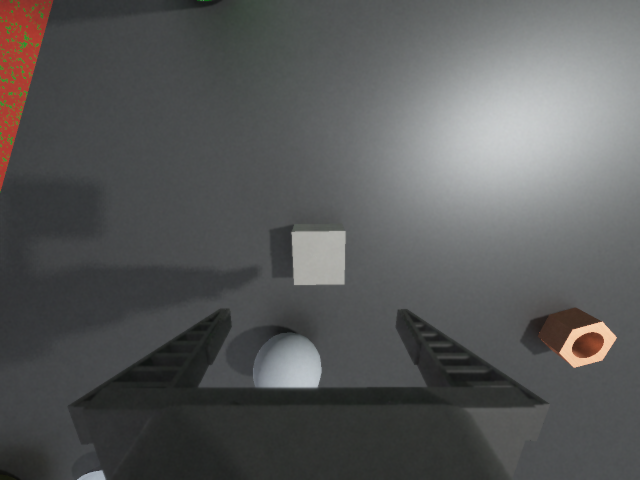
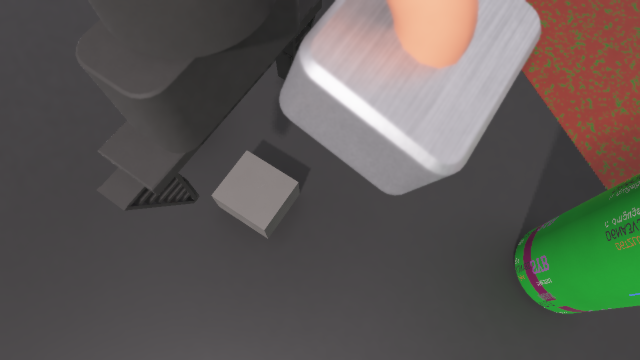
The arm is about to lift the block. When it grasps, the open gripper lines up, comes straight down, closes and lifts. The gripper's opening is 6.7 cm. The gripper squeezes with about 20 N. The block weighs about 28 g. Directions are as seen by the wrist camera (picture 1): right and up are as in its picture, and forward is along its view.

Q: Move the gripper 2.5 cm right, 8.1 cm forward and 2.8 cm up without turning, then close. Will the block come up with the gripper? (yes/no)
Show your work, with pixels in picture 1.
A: Open fingertips: (305, 244) and (396, 245)
Their height above the table: 0.8 cm
Way in: a finger hits the block at (302, 256).
Answer: no

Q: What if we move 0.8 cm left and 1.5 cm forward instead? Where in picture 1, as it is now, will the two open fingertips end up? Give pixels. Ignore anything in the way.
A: (224, 307) and (368, 308)

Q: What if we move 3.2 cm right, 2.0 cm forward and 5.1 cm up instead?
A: (312, 199) and (449, 200)

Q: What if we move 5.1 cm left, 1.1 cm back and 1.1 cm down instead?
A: (77, 358) and (265, 358)
